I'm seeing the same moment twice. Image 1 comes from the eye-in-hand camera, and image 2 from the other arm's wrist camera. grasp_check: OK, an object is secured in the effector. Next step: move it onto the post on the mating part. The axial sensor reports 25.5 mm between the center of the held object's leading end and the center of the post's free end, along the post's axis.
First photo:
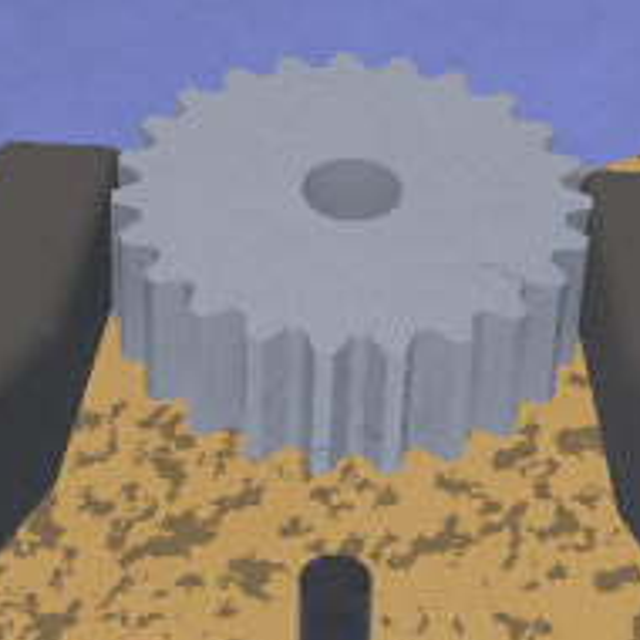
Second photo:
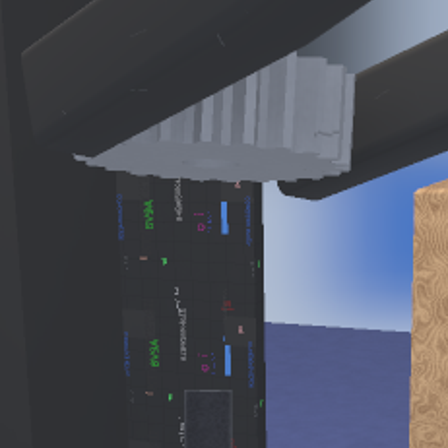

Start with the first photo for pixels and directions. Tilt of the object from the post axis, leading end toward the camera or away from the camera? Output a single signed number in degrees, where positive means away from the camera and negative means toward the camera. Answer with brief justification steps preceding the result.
Leading end at (346, 303)
10 mm back along its center line: (352, 184)
If it were straight, that would be at (349, 180)
The difference has a component of 3.8 px toward the camera
At about 9.03 px/mm, that's 3.8 / 9.03 = 0.4 mm
Its tail end leans asin(0.4 / 10) = 2° that way, so its leading end points away from the camera
Answer: 2
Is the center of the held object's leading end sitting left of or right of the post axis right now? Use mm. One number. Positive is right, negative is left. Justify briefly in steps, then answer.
Leading end at (346, 303), post at (335, 581)
Gap along the axis ≈ 25.5 mm
Pushed straight on, it lands at (341, 581)
Its miss has a component of 6.3 px right
Scale that way ≈ 13.72 px/mm
Offset = 6.3 / 13.72 = 0.5 mm
Answer: 0.5
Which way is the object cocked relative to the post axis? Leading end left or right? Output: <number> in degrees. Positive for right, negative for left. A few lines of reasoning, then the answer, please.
Leading end at (346, 303)
10 mm back along its center line: (352, 184)
If it were straight, that would be at (349, 180)
The difference has a component of 3.5 px right
At about 15.43 px/mm, that's 3.5 / 15.43 = 0.2 mm
Its tail end leans asin(0.2 / 10) = 1° that way, so its leading end points left
Answer: -1
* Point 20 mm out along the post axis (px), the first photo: (338, 367)
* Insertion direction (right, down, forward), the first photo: [-0.01, 0.89, 0.46]
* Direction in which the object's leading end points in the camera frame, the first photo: [-0.03, 0.87, 0.50]
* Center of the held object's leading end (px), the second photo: (211, 163)
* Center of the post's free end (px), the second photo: (207, 390)
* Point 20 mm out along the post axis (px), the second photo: (208, 212)
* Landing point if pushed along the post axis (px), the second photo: (210, 390)
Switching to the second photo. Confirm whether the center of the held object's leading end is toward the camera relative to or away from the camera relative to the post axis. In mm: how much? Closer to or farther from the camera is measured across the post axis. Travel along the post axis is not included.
Away, 0.4 mm
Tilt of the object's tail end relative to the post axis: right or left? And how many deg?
Right, 3 degrees
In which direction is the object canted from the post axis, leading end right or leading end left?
Left
